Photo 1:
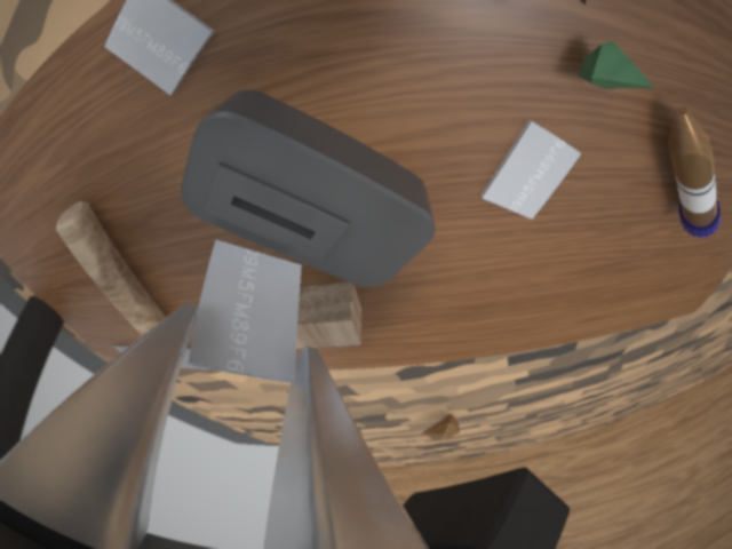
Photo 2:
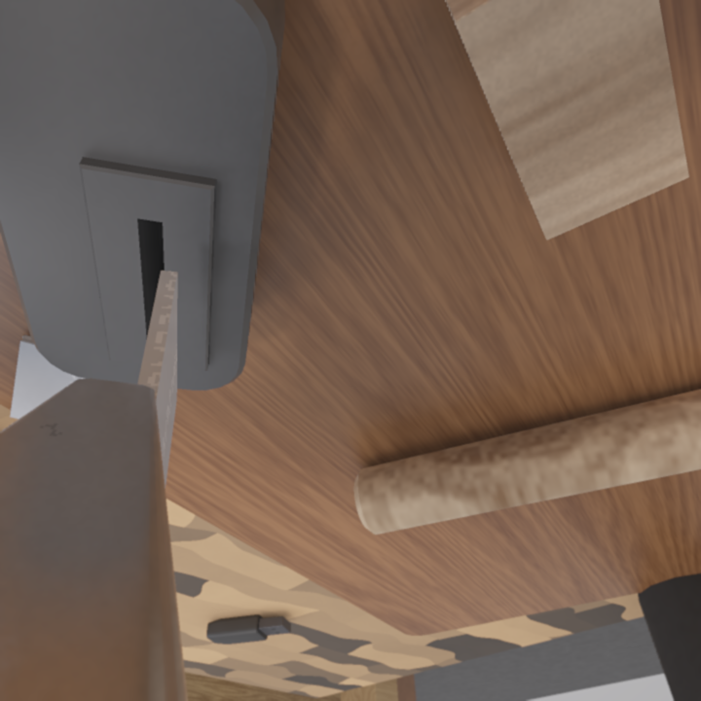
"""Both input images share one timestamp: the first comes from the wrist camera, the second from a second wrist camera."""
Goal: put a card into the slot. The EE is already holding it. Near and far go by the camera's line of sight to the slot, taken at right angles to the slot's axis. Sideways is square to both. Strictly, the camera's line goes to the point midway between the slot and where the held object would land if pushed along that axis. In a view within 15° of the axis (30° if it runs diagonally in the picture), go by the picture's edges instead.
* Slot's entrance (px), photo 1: [273, 218]
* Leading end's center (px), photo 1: [258, 254]
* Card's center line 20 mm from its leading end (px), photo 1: [247, 324]
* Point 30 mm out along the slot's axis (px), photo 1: [244, 306]
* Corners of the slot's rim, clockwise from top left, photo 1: [233, 195], [316, 232], [311, 239], [230, 204]
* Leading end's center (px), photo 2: [169, 339]
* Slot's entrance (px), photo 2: [153, 287]
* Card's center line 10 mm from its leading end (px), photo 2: [162, 387]
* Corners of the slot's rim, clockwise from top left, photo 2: [137, 218], [162, 222], [167, 342], [146, 340]
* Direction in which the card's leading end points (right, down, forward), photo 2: [-0.14, -0.65, 0.75]
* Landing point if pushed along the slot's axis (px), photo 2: [182, 291]
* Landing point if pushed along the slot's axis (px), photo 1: [267, 228]

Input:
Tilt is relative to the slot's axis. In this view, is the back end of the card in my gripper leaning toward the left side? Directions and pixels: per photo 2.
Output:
No

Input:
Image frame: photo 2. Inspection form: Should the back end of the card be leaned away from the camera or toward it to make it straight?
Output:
The back end should be leaned 8° away from the camera.

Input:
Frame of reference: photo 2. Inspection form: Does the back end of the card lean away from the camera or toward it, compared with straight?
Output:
The back end leans 8° toward the camera.

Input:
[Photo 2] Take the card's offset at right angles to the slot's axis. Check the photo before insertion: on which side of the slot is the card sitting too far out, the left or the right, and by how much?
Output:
The right, 4 mm
